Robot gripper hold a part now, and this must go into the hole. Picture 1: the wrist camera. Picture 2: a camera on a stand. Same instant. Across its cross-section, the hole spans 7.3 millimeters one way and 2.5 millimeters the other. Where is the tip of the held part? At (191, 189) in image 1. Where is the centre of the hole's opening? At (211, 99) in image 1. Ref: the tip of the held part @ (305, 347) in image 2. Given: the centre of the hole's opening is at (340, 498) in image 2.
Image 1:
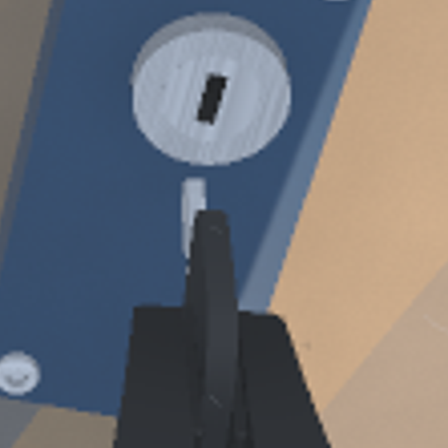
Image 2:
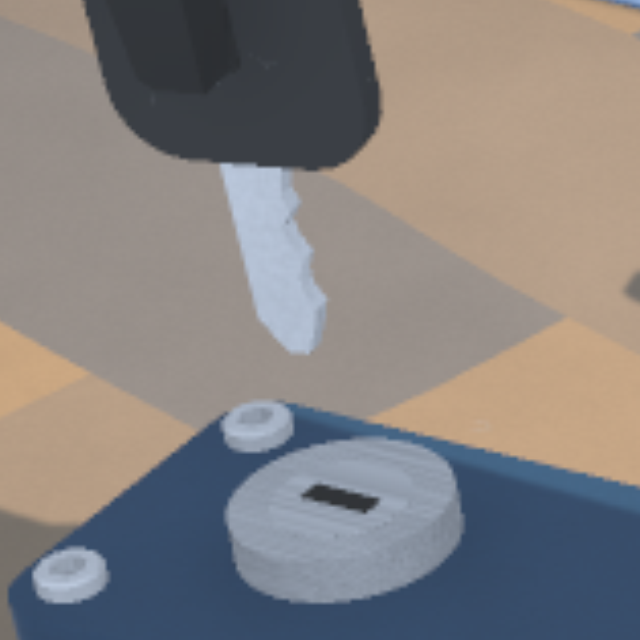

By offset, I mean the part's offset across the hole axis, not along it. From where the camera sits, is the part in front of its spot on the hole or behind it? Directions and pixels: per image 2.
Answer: in front
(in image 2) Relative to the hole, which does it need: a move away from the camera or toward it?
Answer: away
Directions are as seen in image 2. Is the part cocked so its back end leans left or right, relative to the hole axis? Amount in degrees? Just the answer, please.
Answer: left, 2°
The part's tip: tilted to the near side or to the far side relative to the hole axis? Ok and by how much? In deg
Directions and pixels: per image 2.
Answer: near side, 1°
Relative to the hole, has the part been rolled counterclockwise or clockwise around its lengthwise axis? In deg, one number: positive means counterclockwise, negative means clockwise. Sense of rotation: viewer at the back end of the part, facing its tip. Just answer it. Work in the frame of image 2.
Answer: +8
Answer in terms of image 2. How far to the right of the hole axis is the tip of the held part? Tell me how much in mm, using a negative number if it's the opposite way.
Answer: 0
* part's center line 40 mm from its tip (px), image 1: (210, 418)
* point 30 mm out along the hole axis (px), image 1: (226, 243)
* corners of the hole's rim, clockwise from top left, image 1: (208, 72), (228, 76), (214, 124), (194, 121)
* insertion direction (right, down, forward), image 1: [0.02, -0.47, 0.88]
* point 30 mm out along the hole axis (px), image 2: (279, 199)
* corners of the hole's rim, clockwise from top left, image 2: (298, 497), (316, 483), (383, 499), (365, 514)
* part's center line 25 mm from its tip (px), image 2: (241, 86)
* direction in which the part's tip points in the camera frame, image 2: [0.10, 0.84, 0.53]
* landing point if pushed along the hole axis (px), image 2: (340, 520)
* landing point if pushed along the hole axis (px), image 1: (185, 108)
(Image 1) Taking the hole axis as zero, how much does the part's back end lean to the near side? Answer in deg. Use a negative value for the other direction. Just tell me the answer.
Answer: +2
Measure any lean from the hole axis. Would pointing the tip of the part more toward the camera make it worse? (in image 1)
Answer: No
